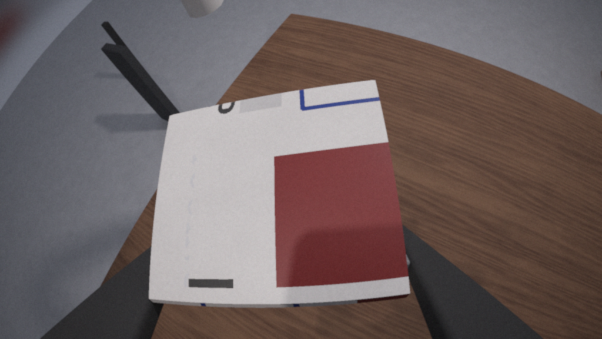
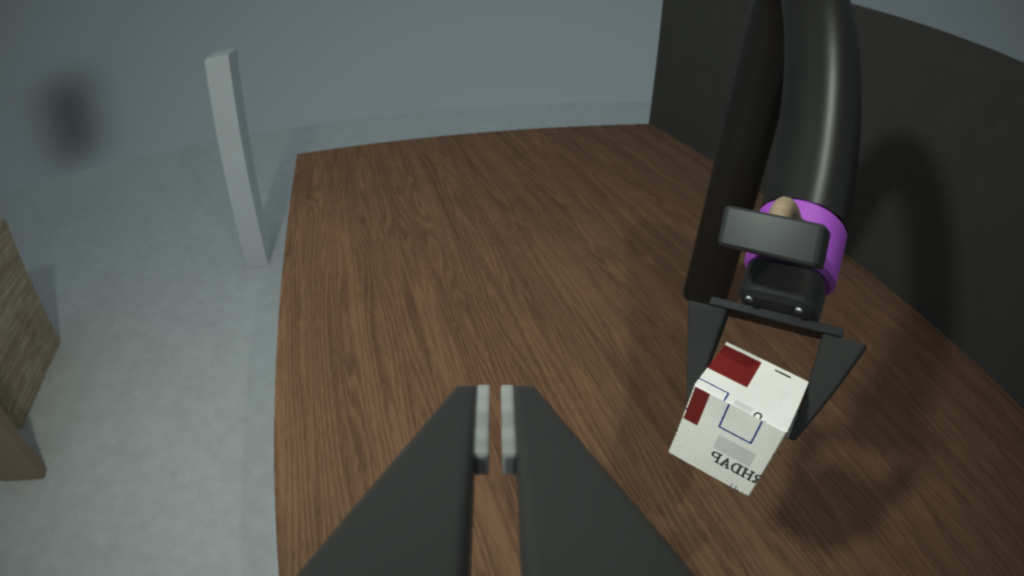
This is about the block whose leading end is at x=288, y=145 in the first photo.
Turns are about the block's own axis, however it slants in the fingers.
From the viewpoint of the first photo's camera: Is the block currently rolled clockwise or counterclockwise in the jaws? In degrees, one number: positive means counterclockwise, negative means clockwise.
13
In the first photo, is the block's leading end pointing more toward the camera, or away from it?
Away
